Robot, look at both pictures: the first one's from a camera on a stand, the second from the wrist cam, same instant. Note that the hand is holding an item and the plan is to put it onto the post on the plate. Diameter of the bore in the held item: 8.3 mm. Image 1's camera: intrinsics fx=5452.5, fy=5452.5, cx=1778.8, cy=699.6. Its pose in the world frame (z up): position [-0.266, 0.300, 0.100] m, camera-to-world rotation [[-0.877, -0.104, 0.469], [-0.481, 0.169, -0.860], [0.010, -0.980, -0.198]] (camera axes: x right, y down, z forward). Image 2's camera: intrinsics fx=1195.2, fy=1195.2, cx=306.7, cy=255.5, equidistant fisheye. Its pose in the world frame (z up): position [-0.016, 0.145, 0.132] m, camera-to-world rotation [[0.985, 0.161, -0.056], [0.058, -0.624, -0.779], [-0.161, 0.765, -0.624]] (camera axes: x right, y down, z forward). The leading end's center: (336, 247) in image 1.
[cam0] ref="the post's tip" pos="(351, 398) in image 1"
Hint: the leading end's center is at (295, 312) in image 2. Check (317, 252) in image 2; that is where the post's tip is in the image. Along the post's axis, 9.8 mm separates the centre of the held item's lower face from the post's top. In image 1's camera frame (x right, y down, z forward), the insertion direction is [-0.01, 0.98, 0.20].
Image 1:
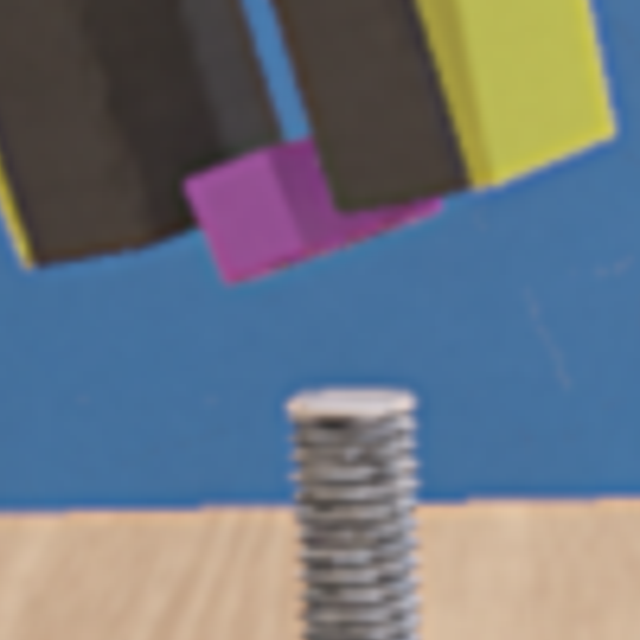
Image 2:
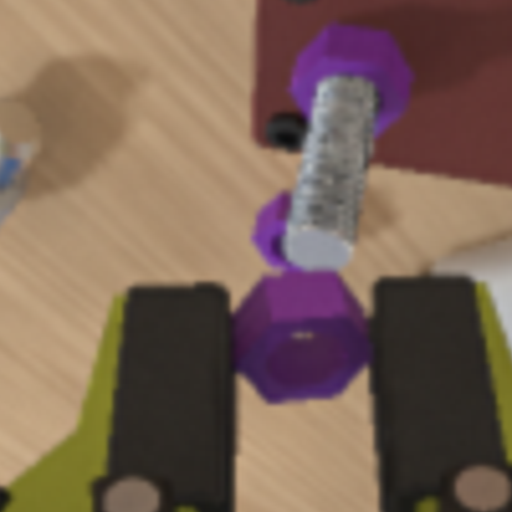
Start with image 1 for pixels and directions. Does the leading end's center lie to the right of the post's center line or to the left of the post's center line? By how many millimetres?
1 mm left
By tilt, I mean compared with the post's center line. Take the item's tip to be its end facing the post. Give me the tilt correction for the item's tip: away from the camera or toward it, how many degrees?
Away from the camera, 8°
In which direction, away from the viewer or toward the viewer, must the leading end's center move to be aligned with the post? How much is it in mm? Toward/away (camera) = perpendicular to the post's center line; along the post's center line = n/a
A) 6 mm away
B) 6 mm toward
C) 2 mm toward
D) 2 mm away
D
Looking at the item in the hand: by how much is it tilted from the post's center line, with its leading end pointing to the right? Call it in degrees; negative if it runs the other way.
+19
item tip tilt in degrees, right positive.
19
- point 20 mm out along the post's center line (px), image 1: (337, 82)
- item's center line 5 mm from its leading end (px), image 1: (306, 172)
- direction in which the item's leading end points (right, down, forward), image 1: [0.34, 0.93, 0.14]
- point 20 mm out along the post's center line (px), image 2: (286, 403)
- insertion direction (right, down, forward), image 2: [0.16, -0.76, 0.62]
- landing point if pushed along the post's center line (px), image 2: (310, 241)
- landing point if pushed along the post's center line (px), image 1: (343, 402)
